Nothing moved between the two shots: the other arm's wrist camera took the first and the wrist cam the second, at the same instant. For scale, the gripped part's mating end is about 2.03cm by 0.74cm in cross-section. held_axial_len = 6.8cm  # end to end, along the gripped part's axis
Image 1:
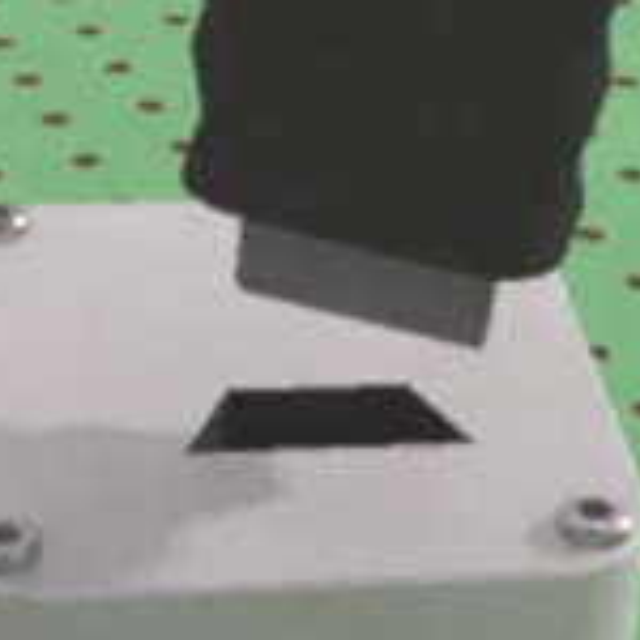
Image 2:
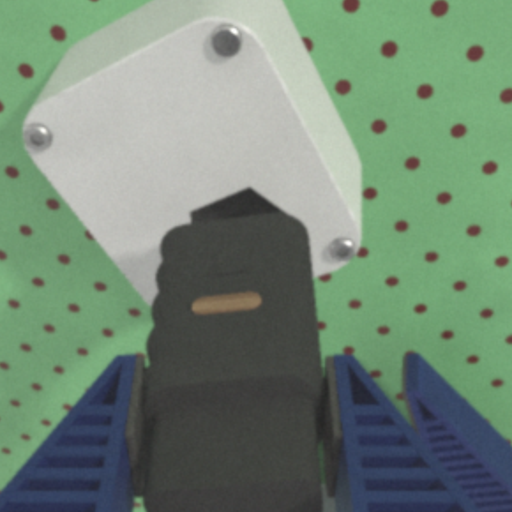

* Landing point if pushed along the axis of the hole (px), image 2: (242,210)
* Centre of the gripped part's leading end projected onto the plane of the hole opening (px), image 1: (364,413)
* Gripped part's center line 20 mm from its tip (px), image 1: (408,43)
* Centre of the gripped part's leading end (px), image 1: (369,300)
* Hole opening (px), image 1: (324,417)
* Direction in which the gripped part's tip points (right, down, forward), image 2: [0.00, -0.68, 0.73]
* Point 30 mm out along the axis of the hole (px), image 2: (212,306)
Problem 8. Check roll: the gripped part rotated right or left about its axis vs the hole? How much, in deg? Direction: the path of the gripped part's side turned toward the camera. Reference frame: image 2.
Right, 21 deg
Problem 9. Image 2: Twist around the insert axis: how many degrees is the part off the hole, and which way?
21°, clockwise
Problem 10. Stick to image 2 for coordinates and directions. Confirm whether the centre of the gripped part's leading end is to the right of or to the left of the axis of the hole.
Right
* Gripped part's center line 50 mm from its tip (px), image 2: (234,413)
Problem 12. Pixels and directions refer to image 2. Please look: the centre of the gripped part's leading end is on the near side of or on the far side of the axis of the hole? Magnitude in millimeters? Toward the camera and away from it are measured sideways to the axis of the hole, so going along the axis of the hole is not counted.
Near side, 2.3 mm
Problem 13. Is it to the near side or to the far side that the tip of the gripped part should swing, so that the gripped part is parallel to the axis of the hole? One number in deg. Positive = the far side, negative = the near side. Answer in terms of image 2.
-3
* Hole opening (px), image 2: (230,216)
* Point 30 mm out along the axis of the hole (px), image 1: (332,42)
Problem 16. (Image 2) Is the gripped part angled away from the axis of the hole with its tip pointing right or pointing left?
Left
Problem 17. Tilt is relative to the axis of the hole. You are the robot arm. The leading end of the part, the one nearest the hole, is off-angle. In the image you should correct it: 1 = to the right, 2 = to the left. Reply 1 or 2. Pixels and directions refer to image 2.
1
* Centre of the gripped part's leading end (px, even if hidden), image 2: (237,237)
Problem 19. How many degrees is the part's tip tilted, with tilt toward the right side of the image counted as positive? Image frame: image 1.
-6°
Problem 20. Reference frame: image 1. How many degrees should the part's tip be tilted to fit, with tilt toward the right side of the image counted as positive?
6°
